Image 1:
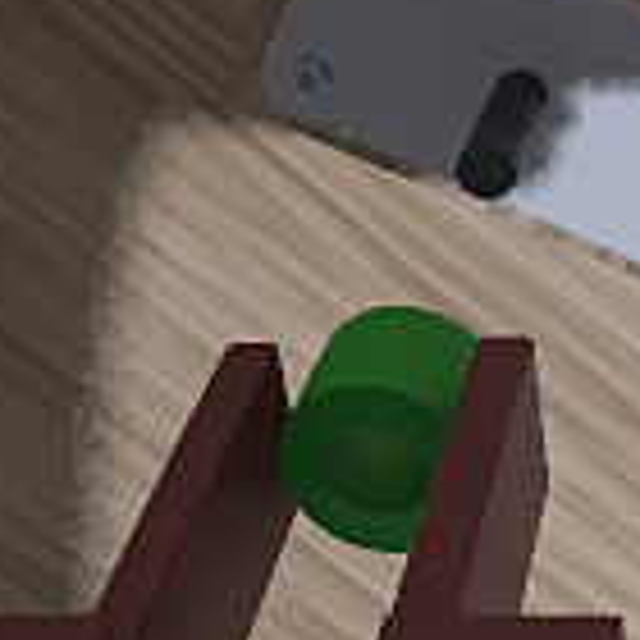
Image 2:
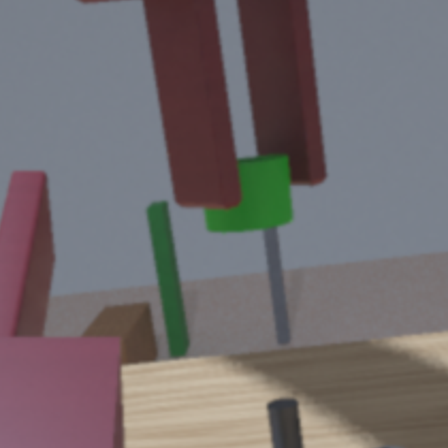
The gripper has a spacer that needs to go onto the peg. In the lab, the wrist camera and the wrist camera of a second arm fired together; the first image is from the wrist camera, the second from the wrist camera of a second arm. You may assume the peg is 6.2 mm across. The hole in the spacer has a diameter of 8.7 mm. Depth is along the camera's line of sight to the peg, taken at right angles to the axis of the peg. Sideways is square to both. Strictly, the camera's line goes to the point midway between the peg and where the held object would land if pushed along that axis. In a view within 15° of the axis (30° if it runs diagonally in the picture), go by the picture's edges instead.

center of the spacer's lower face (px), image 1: [411, 386]
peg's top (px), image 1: [485, 173]
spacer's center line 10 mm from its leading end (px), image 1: [381, 458]
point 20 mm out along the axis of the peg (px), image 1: [443, 272]
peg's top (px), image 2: [282, 403]
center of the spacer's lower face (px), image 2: [250, 225]
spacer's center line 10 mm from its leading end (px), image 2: [243, 170]
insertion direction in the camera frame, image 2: [0.13, 0.95, 0.30]
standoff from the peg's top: 34.8 mm
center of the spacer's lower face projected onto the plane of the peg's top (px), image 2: [273, 401]
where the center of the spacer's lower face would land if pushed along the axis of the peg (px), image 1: [488, 195]

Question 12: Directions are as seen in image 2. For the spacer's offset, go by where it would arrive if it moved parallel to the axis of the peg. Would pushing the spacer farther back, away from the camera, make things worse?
Yes

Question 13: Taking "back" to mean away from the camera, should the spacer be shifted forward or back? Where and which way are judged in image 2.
forward

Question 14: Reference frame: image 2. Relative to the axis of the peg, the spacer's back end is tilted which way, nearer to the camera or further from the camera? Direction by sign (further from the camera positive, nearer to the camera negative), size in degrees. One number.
2
